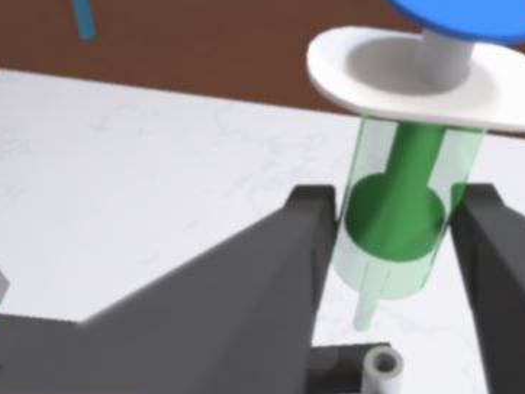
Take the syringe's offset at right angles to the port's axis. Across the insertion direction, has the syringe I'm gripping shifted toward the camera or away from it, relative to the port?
It has shifted away from the camera.
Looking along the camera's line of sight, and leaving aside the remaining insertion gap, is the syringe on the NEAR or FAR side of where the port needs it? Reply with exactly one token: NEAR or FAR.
FAR
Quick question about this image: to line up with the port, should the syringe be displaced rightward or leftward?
It should be displaced rightward.
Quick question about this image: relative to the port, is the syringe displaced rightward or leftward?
It's displaced leftward.
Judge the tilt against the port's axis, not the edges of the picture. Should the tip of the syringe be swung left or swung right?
It should be swung right.
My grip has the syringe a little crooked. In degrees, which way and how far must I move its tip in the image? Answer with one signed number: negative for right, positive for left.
-8°
